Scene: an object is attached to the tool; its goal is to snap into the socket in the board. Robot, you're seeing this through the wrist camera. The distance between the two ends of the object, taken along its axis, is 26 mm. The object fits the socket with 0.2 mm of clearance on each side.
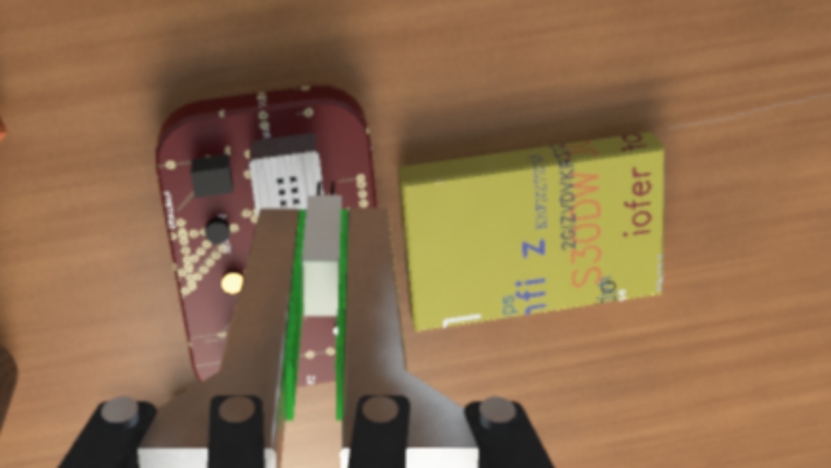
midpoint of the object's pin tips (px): [326, 200]
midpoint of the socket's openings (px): [289, 196]
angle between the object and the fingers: 0°
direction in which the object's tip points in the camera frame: [0.00, -0.36, 0.93]
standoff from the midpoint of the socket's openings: 11.3 mm
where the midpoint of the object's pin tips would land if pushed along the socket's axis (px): [321, 170]
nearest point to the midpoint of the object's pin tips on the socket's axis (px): [291, 228]
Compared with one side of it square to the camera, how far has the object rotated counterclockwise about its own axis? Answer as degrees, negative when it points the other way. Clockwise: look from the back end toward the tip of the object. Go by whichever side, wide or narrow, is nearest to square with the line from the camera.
4
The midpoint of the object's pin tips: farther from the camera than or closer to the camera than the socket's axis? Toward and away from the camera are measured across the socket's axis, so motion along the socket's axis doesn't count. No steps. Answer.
closer
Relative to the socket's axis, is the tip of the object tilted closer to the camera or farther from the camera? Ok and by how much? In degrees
1° closer
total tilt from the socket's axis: 7°
